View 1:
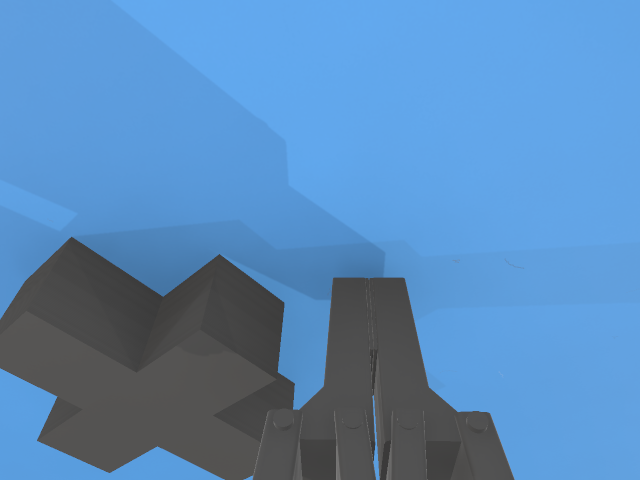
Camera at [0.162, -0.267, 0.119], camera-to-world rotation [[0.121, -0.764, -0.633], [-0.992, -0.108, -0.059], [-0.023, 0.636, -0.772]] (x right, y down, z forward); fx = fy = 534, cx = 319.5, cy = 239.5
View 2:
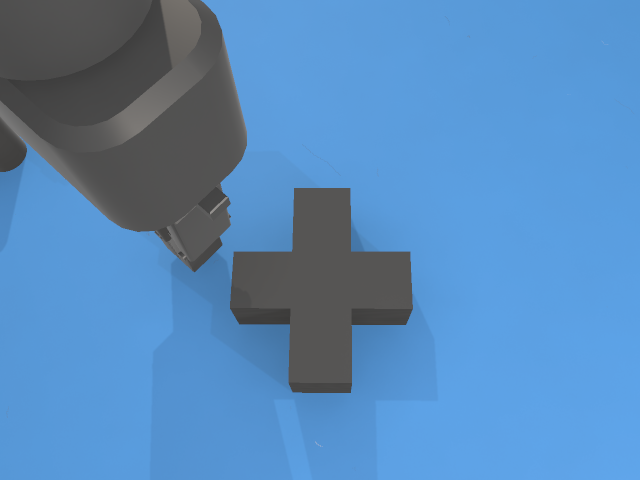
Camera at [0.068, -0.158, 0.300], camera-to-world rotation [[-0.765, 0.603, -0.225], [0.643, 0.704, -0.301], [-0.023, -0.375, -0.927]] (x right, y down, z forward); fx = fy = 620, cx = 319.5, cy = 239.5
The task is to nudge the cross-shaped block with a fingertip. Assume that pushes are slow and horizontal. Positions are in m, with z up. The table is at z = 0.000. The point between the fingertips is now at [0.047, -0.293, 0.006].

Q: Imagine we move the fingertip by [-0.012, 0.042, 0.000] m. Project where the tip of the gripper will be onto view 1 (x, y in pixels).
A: [226, 314]

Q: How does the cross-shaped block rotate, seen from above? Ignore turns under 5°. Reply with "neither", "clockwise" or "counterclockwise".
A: counterclockwise
